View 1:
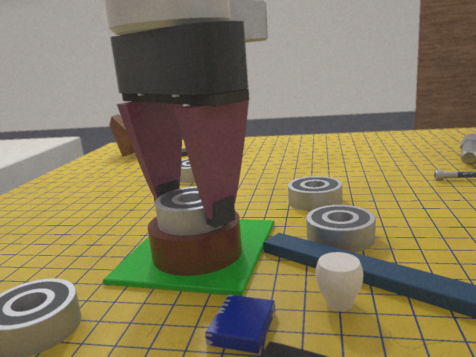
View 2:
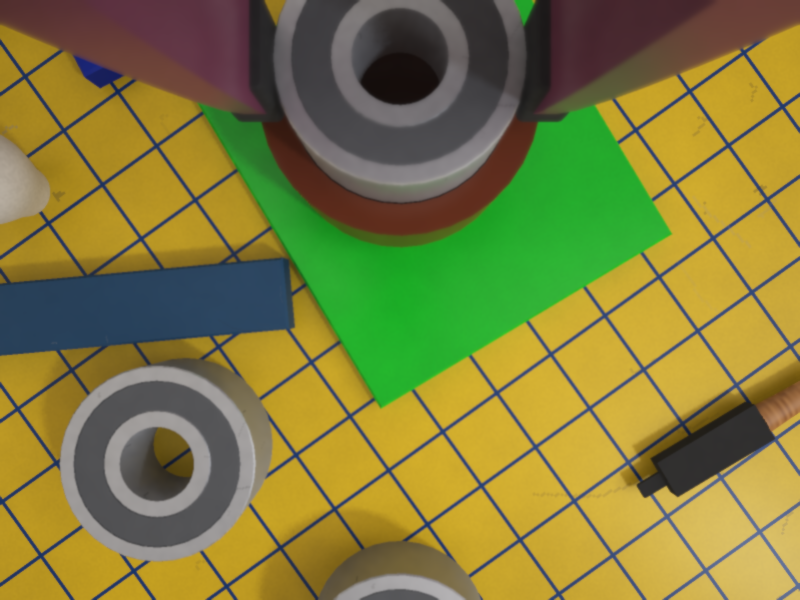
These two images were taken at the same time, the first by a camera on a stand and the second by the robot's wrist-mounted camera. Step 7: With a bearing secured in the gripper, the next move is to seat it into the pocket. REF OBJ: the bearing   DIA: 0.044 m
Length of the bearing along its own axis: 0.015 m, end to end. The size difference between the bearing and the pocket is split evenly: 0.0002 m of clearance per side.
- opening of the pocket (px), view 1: (193, 220)
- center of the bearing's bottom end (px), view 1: (193, 220)
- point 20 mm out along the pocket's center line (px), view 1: (190, 190)
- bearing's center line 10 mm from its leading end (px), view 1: (191, 205)
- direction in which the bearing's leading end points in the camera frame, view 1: [0.08, 0.95, 0.29]
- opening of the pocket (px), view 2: (399, 94)
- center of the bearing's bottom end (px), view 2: (399, 93)
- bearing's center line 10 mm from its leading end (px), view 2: (399, 70)
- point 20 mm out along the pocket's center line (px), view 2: (399, 43)
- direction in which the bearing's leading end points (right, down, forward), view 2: [0.00, 0.00, 1.00]
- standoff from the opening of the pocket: 0.1 mm
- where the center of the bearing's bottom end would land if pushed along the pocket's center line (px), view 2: (399, 94)
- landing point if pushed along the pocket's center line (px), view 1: (193, 220)

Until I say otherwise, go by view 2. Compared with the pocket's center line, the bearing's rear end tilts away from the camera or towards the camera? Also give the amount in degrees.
0°

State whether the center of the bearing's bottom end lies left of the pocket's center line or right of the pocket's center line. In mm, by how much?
0.0 mm

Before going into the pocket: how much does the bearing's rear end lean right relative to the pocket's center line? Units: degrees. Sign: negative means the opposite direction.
0
